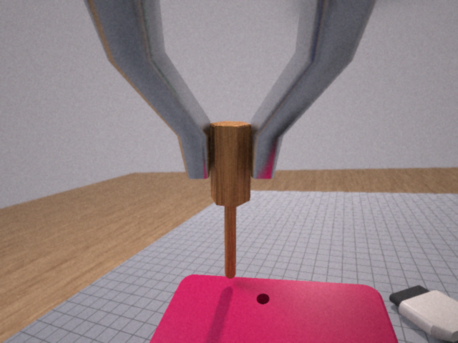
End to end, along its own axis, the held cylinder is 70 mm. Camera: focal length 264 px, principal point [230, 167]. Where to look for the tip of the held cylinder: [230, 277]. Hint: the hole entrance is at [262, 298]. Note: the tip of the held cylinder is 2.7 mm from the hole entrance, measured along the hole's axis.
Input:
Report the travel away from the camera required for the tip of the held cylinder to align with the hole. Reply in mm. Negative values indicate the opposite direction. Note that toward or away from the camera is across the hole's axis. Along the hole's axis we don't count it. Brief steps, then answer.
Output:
Tip at [230, 277], hole at [262, 298]
Gap along the axis ≈ 2.7 mm
Pushed straight in, it lands at [231, 281]
Its miss has a component of 21.9 px away from the camera
Scale that way ≈ 1.8 px/mm
Offset = 21.9 / 1.8 = 12.2 mm
Answer: -12.2

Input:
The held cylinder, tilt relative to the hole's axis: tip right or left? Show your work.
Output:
Tip at [230, 277]
50 mm back along its center line: [230, 173]
If it were straight, that would be at [212, 177]
The difference has a component of 18.4 px right
At about 2.54 px/mm, that's 18.4 / 2.54 = 7.2 mm
Its back end leans asin(7.2 / 50) = 8° that way, so its tip points left
Answer: left

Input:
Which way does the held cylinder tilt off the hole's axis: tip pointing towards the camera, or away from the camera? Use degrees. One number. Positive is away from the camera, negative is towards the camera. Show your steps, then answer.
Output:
Tip at [230, 277]
50 mm back along its center line: [230, 173]
If it were straight, that would be at [212, 177]
The difference has a component of 2.7 px away from the camera
At about 0.95 px/mm, that's 2.7 / 0.95 = 2.8 mm
Its back end leans asin(2.8 / 50) = 3° that way, so its tip points towards the camera
Answer: -3

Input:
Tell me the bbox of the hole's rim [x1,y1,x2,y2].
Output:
[256, 293, 269, 304]

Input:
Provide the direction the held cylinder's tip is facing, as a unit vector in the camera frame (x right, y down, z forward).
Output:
[0.00, 0.96, 0.29]

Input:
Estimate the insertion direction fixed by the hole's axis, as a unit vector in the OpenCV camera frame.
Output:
[0.14, 0.93, 0.35]
